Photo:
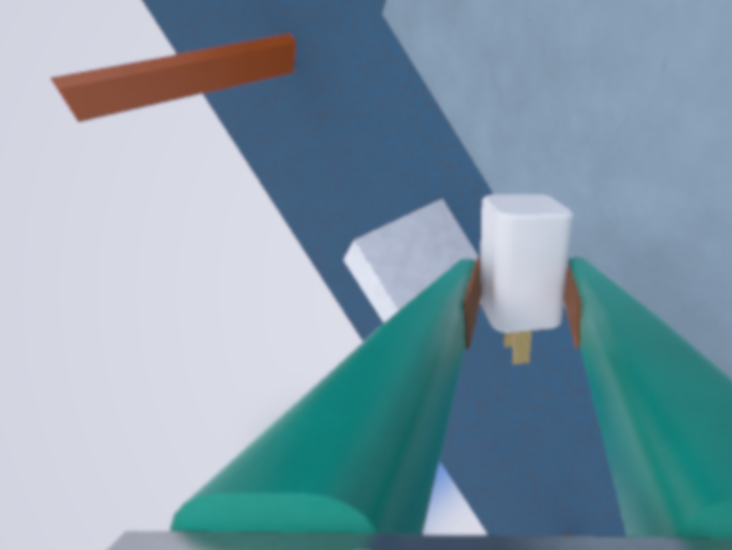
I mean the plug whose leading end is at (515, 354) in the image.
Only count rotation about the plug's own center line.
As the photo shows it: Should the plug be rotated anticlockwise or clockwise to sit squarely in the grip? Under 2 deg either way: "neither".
clockwise
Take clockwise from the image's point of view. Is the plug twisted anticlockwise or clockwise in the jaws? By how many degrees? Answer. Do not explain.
anticlockwise, 17 deg
